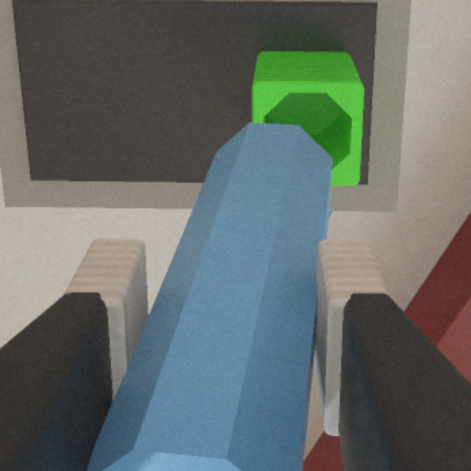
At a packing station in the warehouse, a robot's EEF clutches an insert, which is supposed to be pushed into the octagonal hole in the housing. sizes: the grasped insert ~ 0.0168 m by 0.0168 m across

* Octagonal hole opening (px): [307, 135]
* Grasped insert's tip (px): [273, 175]
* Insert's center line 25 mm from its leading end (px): [248, 279]
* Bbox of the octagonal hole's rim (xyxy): [262, 92, 351, 176]
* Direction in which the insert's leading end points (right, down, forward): [0.12, -0.46, 0.88]
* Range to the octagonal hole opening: 14.8 cm
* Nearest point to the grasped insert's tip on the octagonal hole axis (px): [315, 216]
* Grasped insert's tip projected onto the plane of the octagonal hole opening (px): [276, 104]

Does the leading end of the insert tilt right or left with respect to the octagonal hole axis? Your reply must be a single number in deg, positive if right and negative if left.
7

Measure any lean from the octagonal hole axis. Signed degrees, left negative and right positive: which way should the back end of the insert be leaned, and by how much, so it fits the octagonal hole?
+7°

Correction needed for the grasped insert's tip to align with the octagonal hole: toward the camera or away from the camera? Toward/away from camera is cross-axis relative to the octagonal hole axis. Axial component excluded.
Away

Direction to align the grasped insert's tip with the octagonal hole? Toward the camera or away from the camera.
Away

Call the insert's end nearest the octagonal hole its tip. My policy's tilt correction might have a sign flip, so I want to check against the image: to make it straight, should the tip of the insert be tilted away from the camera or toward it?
The tip should be tilted away from the camera.

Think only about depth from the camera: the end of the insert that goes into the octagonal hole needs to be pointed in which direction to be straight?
Away from the camera
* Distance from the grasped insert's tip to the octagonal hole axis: 8.9 mm
